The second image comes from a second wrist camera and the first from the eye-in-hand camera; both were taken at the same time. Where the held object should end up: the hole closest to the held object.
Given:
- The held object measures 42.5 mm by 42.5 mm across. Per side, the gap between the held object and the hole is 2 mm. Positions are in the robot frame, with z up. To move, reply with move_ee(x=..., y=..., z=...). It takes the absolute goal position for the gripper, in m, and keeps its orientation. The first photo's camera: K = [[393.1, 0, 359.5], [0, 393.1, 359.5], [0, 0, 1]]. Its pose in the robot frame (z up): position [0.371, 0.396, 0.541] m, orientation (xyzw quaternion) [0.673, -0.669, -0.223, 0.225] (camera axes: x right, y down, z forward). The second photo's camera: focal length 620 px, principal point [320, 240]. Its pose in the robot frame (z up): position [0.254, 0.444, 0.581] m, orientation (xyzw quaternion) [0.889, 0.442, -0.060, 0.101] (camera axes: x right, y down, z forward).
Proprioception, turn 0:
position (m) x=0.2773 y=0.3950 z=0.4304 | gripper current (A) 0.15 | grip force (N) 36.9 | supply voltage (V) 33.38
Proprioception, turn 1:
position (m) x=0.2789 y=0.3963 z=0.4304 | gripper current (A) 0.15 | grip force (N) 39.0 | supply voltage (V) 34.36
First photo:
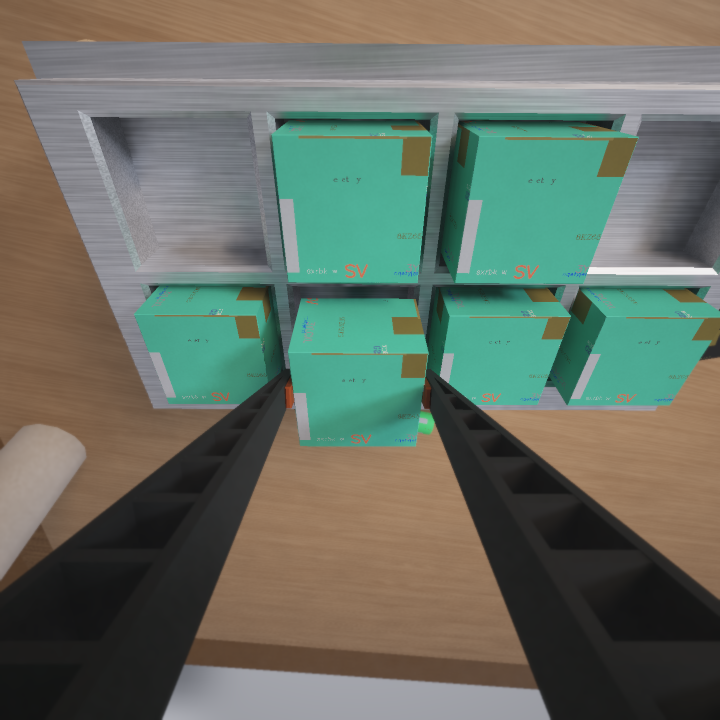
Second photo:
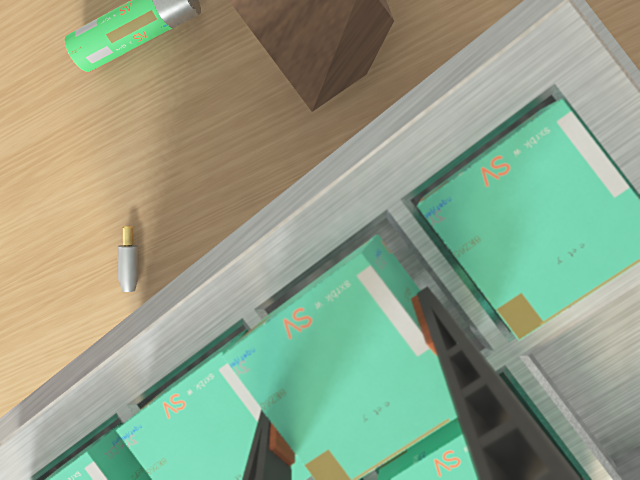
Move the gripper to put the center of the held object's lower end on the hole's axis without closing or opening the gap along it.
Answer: move_ee(x=0.2789, y=0.3982, z=0.4304)
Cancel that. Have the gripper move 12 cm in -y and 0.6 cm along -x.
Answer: move_ee(x=0.2729, y=0.2763, z=0.4304)
